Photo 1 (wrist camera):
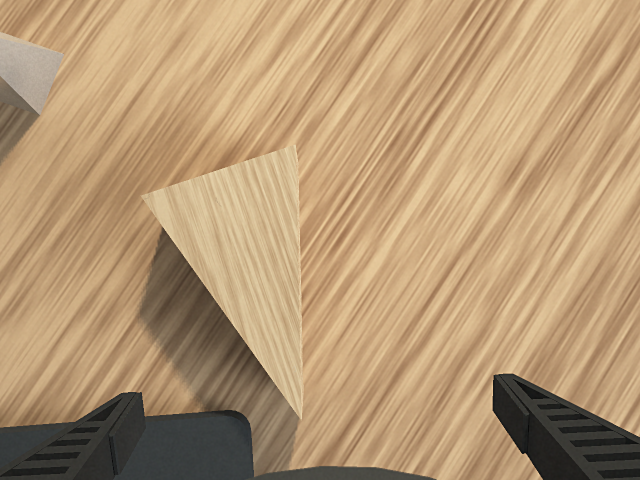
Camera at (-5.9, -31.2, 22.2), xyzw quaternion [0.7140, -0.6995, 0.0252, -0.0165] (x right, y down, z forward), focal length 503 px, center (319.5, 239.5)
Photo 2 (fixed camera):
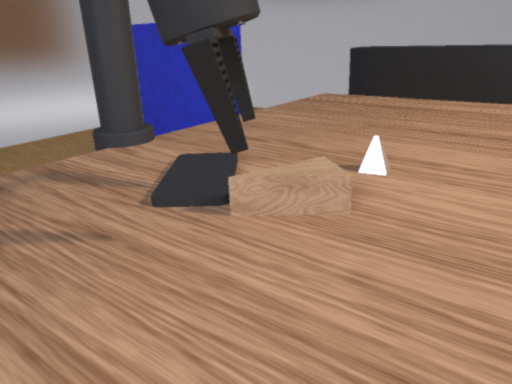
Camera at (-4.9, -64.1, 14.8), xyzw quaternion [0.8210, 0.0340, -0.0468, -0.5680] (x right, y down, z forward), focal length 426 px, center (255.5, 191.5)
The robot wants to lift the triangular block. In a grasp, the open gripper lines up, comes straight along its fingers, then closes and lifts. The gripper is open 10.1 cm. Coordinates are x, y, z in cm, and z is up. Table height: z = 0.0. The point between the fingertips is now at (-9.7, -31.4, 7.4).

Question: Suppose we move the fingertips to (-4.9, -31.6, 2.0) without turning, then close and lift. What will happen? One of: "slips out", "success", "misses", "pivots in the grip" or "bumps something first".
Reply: bumps something first

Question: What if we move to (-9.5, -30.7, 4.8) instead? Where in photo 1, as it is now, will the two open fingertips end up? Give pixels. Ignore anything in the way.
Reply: (150, 383) and (446, 368)

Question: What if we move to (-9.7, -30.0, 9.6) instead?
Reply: (53, 434) and (467, 413)
